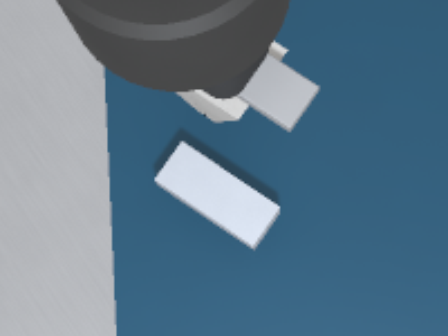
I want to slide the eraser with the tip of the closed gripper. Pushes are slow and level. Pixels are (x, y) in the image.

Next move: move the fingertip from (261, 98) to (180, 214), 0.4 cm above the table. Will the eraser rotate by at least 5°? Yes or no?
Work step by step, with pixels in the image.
In the image, it goes mostly down.
The center of mass is at (218, 196).
The push's line passes left of the center of mass.
Pushing down, left of the center of mass, turns it counterclockwise.
Answer: Yes
